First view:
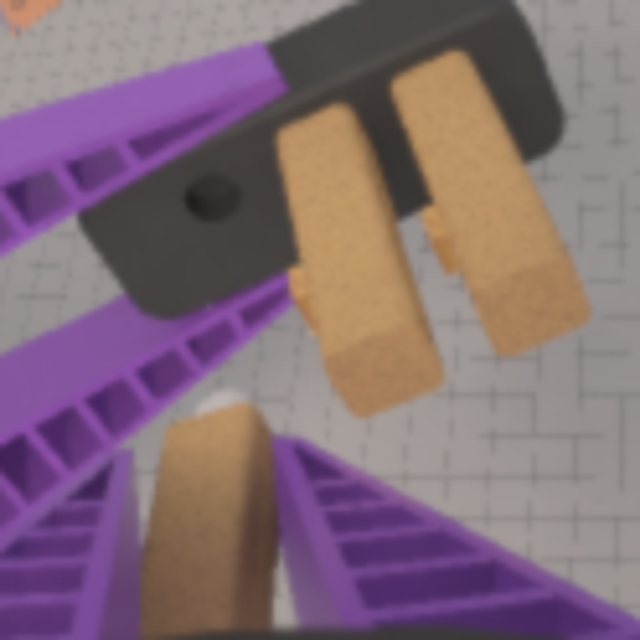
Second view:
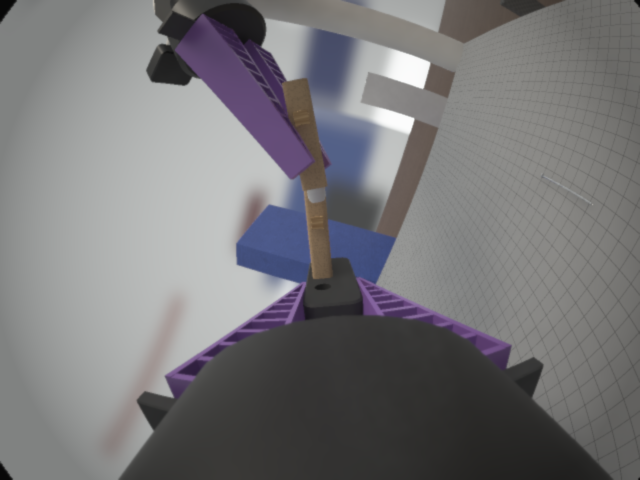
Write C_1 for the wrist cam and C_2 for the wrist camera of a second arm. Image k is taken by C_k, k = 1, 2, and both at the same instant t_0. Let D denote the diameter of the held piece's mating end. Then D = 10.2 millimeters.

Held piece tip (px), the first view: (231,409)
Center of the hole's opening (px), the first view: (213,198)
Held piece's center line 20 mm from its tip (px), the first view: (218,504)
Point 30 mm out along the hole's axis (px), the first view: (225,298)
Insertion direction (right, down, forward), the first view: [-0.06, -0.57, 0.82]
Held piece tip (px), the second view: (317,201)
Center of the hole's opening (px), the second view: (322,286)
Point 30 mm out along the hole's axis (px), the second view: (318,240)
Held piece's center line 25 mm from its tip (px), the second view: (309,158)
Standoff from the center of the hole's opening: 53.5 mm
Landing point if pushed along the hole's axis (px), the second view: (326,287)
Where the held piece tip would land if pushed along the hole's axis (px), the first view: (208,211)

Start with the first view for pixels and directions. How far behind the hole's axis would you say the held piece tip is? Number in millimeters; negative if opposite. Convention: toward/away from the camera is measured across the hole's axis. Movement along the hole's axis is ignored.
2.7

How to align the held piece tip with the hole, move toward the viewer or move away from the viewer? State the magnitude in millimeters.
2.7 mm toward

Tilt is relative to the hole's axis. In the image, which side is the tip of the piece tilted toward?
Right

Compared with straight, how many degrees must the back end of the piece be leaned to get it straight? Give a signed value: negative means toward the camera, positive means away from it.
+2°

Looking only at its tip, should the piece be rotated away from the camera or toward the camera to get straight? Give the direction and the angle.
Toward the camera, 2°
